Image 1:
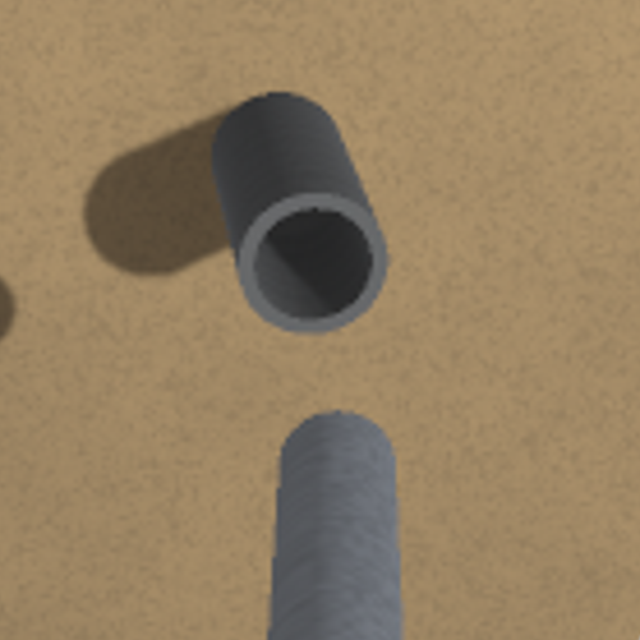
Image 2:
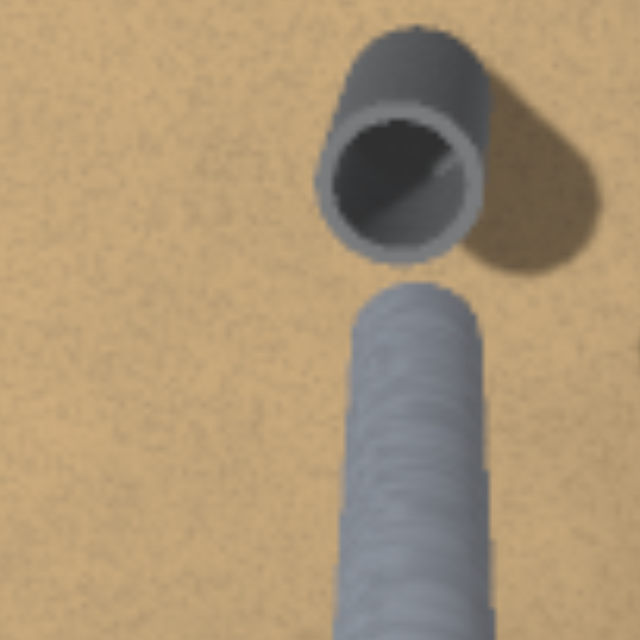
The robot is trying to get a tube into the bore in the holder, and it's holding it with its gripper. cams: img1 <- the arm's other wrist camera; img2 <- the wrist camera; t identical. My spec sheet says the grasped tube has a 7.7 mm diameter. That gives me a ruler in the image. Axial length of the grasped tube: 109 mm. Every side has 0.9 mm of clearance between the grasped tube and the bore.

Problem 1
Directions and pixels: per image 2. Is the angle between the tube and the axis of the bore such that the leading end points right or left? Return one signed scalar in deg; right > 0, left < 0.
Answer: -4
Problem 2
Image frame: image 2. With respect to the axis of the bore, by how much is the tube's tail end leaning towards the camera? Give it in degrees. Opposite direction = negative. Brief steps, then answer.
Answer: Leading end at (416, 340)
30 mm back along its center line: (414, 604)
If it were straight, that would be at (387, 533)
The difference has a component of 67.2 px away from the camera
At about 18.76 px/mm, that's 67.2 / 18.76 = 3.6 mm
Its tail end leans asin(3.6 / 30) = 7° that way, so its leading end points towards the camera
Final answer: -7
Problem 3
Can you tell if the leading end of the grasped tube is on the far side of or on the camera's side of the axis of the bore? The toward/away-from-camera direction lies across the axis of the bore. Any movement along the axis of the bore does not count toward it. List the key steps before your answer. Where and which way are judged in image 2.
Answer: Image 2: leading end at (416, 340), bore at (399, 184)
Image 1: leading end at (337, 464), bore at (313, 264)
Let g be the gap along the axis, d the offset away from image 2's camera, and s the offset to the right in image 2
s ≈ 2.9 mm
In image 2 it looks 8.8 mm out along the axis: 0.26 g + 0.96 d - 0.03 s = 8.8
In image 1 it looks 13.1 mm out along the axis: 0.38 g - 0.69 d + 0.61 s = 13.1
Solving: g = 31.3 mm, d = 0.8 mm
Final answer: Far side
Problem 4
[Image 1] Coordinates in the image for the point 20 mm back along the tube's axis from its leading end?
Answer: (335, 616)
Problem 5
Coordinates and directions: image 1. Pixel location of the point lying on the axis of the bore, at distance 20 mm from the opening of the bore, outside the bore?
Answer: (347, 366)
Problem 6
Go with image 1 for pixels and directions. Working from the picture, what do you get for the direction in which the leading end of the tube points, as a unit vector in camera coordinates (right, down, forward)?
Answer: [-0.04, -0.28, 0.96]
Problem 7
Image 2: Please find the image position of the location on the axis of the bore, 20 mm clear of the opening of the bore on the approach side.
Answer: (382, 265)
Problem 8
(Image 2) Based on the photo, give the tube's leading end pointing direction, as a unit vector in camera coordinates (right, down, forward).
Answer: [-0.04, -0.28, 0.96]
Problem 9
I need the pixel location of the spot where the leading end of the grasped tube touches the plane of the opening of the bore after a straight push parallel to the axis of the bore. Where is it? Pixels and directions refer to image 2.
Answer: (437, 203)
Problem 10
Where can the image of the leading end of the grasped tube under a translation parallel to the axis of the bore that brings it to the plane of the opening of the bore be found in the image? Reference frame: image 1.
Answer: (286, 289)
